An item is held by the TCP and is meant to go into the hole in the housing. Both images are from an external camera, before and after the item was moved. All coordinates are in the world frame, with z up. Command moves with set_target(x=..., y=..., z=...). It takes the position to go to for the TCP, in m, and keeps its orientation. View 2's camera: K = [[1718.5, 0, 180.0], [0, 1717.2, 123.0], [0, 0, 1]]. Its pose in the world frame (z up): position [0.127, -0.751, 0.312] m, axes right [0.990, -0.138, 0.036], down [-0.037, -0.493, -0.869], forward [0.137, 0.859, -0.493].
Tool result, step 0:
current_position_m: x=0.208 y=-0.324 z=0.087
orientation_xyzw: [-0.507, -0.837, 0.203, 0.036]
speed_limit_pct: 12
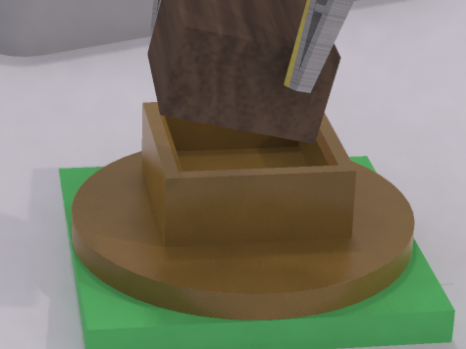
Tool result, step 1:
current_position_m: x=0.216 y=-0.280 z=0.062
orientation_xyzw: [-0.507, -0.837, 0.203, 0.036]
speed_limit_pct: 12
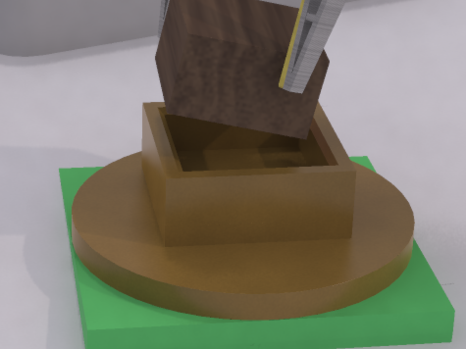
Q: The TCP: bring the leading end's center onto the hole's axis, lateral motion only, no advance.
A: set_target(x=0.222, y=-0.280, z=0.062)

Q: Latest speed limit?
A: 12%

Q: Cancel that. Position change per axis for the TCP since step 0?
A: x=0.008 y=0.044 z=-0.025
